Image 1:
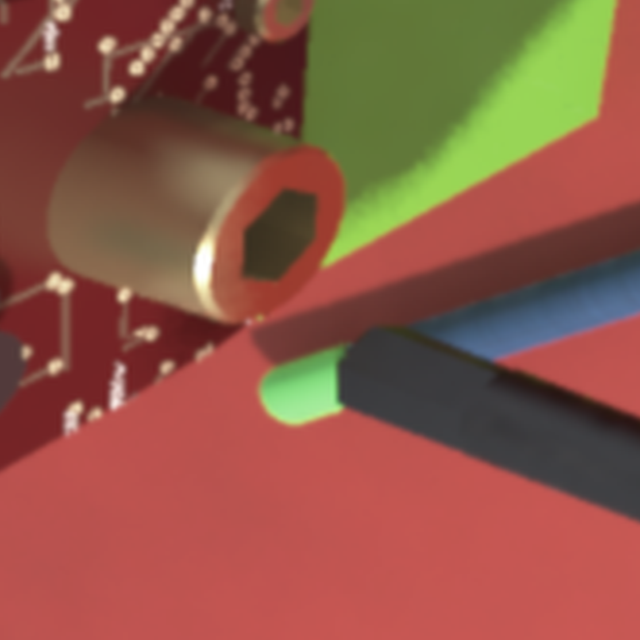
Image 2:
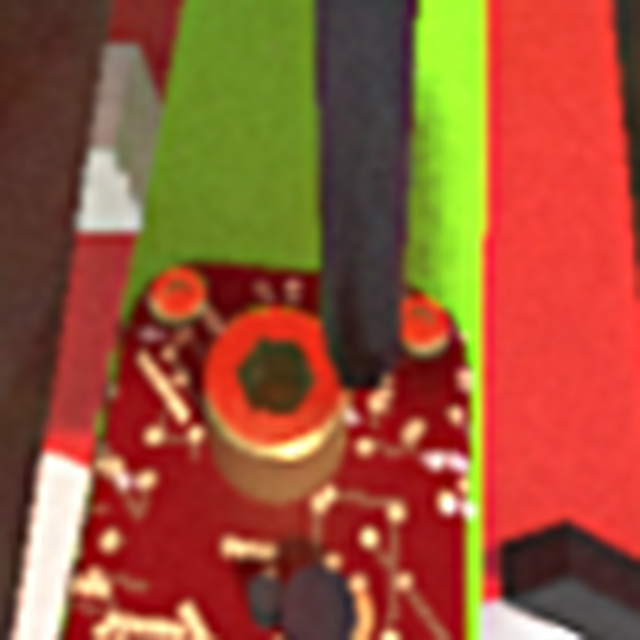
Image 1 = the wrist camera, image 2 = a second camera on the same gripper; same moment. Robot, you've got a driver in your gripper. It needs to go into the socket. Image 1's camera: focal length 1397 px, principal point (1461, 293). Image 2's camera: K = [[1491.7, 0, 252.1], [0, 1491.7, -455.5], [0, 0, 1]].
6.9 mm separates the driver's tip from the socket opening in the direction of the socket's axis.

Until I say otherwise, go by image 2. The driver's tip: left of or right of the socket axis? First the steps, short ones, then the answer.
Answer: Leading end at (361, 355), socket at (275, 376)
Gap along the axis ≈ 6.9 mm
Pushed straight in, it lands at (360, 392)
Its miss has a component of 84.9 px right
Scale that way ≈ 10.47 px/mm
Offset = 84.9 / 10.47 = 8.1 mm
Answer: right
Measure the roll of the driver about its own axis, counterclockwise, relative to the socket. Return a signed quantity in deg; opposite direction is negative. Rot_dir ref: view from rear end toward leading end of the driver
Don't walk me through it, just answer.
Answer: +3
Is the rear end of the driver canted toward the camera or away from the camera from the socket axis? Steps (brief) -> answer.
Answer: If it were straight, the driver would be seen about 27° from end-on
It's seen about 21° from end-on
Its rear end leans 27 - 21 = 6° toward the camera, so its leading end points away from the camera
Answer: toward
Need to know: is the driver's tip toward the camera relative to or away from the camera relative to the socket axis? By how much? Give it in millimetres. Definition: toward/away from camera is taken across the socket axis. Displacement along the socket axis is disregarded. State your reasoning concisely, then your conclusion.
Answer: Image 2: leading end at (361, 355), socket at (275, 376)
Image 1: leading end at (365, 362), socket at (280, 235)
Let g be the gap along the axis, d the offset away from image 2's camera, and s the offset to the right in image 2
s ≈ 8.1 mm
In image 2 it looks 1.5 mm out along the axis: 0.44 g + 0.9 d - 0.05 s = 1.5
In image 1 it looks 8.2 mm out along the axis: 0.88 g + 0.36 d + 0.32 s = 8.2
Solving: g = 6.9 mm, d = -1.2 mm
Answer: 1.2 mm toward
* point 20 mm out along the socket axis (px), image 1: (561, 330)
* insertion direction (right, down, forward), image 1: [-0.92, -0.35, -0.16]
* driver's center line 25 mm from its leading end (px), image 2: (363, 228)
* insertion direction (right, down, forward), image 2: [0.02, 0.82, 0.57]
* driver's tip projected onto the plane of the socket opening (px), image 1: (269, 331)
